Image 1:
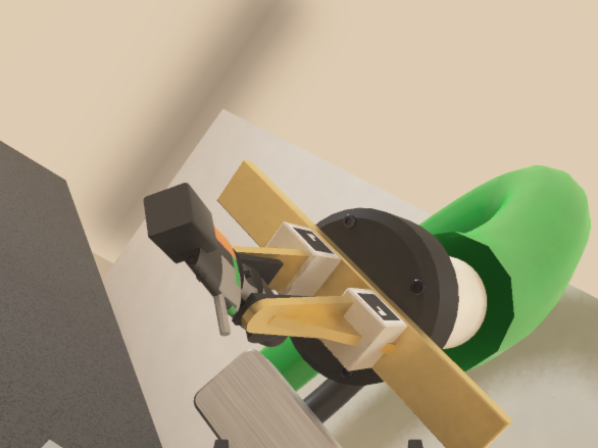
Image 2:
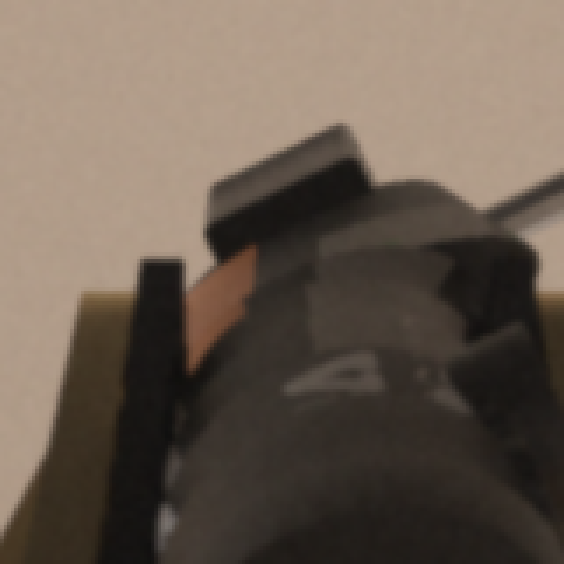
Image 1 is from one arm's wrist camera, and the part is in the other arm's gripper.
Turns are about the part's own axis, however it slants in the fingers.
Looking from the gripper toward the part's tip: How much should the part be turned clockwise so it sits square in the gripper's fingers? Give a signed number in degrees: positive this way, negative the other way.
+25
